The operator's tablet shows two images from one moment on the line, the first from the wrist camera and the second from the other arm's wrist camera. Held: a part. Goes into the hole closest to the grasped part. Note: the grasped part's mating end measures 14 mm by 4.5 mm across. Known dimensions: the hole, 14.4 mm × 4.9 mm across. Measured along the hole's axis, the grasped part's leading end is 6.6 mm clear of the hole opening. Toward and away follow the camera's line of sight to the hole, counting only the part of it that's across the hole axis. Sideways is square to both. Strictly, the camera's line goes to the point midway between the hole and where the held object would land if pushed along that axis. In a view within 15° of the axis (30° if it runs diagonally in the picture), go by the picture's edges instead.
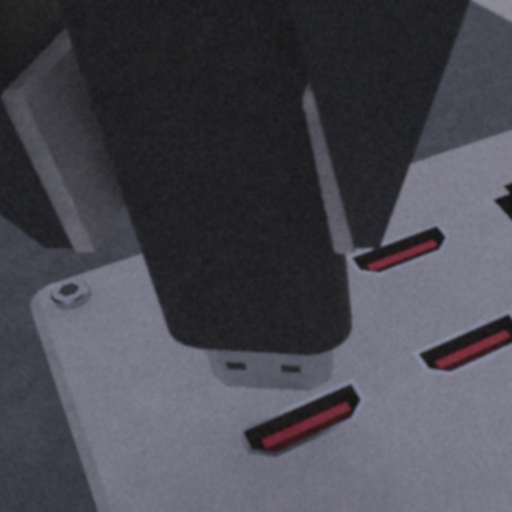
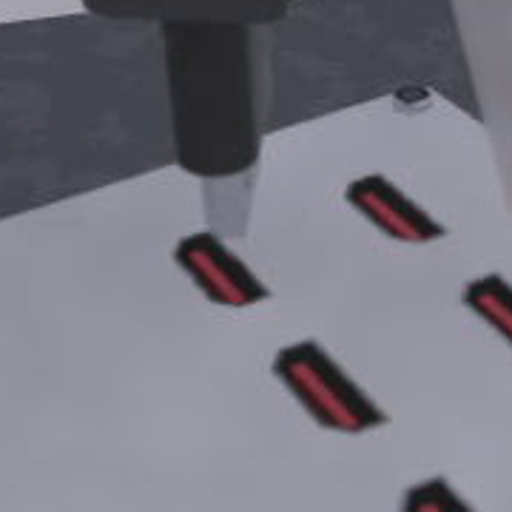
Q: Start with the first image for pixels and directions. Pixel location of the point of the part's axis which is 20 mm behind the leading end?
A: [247, 255]

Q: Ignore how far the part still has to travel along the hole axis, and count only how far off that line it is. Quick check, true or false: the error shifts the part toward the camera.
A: False

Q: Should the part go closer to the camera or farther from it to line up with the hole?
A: Closer

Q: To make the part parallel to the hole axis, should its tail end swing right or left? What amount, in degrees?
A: 2.5 deg left

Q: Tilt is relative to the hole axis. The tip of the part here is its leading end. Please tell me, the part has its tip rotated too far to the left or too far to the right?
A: Too far to the left.

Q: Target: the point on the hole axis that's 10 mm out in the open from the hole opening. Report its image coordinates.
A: [293, 372]

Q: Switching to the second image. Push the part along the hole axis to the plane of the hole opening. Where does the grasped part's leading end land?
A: [238, 252]

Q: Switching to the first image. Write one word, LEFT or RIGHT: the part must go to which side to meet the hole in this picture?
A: RIGHT

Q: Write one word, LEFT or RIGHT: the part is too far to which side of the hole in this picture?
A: LEFT

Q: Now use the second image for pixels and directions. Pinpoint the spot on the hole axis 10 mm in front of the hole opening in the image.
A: [206, 190]

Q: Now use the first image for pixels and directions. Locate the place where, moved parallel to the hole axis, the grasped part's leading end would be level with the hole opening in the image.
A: [282, 406]

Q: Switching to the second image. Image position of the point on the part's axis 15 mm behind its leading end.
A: [220, 76]

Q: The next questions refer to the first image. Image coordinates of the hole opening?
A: [306, 420]

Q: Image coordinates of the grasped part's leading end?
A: [272, 375]

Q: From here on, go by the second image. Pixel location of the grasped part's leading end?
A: [232, 200]

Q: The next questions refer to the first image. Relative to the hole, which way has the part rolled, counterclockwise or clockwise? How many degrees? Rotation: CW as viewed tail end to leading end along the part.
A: 33.0 deg clockwise

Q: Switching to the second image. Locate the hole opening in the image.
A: [215, 270]

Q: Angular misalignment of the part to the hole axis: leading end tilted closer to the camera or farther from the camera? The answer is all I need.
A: farther

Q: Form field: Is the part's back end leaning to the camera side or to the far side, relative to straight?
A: The back end leans 2.4° to the camera side.

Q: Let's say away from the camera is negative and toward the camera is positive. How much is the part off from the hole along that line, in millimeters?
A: -3.0 mm
